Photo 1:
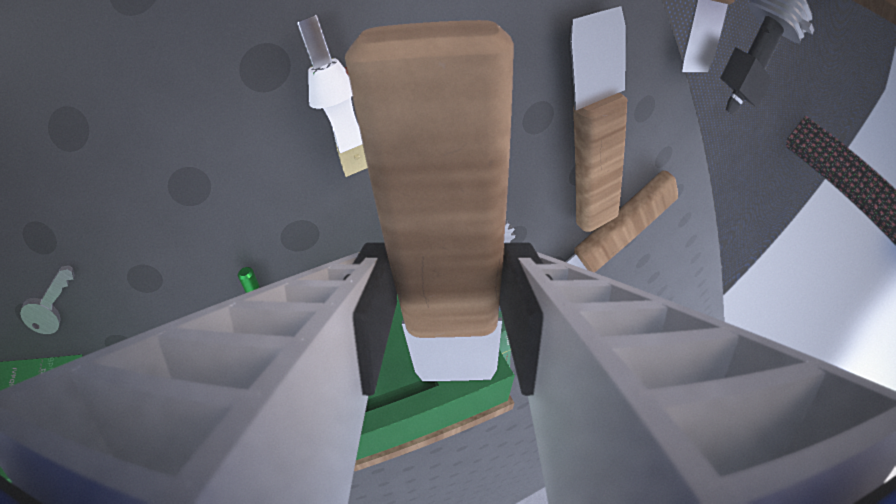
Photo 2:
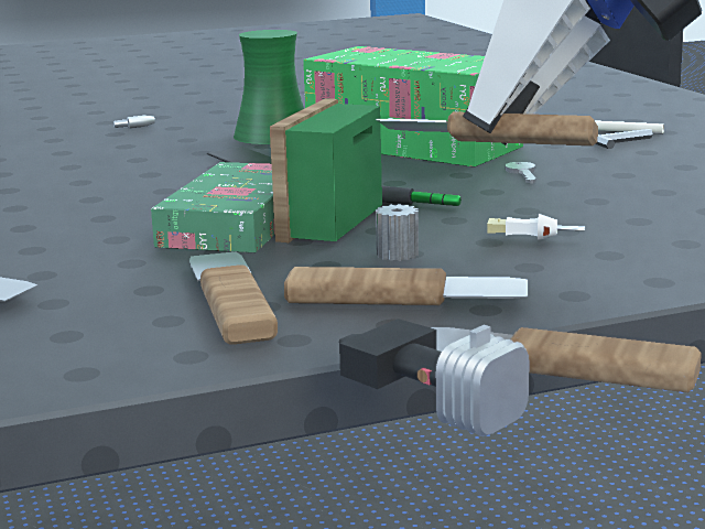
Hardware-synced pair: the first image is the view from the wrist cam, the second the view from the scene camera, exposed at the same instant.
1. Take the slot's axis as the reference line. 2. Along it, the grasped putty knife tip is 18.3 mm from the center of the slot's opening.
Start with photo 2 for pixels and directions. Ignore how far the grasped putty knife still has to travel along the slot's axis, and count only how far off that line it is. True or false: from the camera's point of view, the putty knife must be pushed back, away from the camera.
True
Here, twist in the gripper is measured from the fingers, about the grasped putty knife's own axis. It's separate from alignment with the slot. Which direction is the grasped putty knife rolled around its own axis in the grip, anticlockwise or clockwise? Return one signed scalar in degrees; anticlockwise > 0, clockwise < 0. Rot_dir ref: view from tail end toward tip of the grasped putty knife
0
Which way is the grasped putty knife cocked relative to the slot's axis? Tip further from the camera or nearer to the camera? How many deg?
Nearer, 2°
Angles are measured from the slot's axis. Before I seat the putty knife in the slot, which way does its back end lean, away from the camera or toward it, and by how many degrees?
Away from the camera, by 2 degrees.
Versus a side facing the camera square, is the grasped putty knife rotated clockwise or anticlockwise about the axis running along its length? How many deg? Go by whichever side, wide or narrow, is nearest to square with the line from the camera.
Clockwise, 11°
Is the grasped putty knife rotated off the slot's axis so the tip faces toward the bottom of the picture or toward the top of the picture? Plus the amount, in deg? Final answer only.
Down, 1°
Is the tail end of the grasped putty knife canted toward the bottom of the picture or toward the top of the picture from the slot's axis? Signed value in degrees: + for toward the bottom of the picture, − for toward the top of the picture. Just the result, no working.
-1
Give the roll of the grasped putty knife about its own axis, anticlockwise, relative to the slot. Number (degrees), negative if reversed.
-24
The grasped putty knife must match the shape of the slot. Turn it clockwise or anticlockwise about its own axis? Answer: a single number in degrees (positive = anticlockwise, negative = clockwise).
24
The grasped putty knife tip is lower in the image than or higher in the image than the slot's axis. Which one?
Higher
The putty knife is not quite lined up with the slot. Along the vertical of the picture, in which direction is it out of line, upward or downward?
Upward
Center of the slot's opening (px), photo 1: (400, 393)
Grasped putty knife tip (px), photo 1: (456, 379)
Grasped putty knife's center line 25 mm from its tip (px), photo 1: (453, 344)
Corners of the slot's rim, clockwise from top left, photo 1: (361, 401), (434, 374), (439, 385), (365, 412)
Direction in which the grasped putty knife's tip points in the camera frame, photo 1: [0.05, 0.67, 0.74]
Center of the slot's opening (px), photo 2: (362, 135)
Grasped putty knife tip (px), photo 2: (382, 124)
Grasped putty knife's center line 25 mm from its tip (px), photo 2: (428, 125)
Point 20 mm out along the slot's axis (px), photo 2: (397, 137)
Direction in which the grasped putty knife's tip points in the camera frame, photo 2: [-0.95, -0.07, 0.31]
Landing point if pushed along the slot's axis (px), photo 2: (350, 122)
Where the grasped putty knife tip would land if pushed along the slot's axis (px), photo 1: (456, 400)
